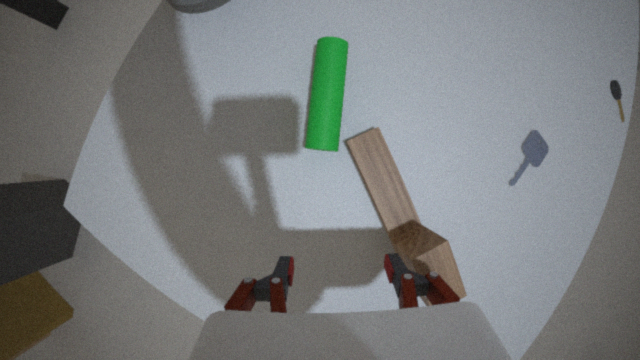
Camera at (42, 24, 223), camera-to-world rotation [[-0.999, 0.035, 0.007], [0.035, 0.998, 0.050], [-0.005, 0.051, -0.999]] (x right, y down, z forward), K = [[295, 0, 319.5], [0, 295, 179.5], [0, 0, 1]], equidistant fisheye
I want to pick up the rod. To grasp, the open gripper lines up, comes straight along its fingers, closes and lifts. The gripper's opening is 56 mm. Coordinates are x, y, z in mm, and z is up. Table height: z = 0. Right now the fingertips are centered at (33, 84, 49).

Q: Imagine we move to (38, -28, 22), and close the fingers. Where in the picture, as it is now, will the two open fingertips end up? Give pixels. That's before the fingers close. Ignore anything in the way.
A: (284, 91) and (364, 89)

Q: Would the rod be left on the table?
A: Yes
